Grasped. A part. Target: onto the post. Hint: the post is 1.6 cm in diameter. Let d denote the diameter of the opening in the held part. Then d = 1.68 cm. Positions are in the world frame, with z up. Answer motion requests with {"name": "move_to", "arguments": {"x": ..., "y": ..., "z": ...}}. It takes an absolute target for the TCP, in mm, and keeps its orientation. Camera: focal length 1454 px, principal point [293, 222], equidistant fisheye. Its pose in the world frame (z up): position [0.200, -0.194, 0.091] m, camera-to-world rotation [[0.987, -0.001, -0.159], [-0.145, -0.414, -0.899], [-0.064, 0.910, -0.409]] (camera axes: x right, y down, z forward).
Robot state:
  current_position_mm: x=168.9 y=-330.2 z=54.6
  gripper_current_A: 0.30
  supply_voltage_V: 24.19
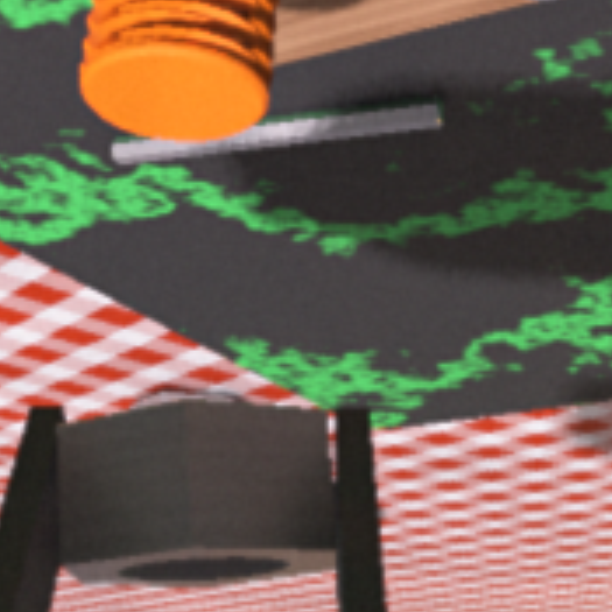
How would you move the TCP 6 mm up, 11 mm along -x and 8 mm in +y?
{"name": "move_to", "arguments": {"x": 157.9, "y": -322.2, "z": 60.6}}

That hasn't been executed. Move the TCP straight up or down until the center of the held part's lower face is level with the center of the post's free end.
{"name": "move_to", "arguments": {"x": 168.9, "y": -330.2, "z": 36.6}}
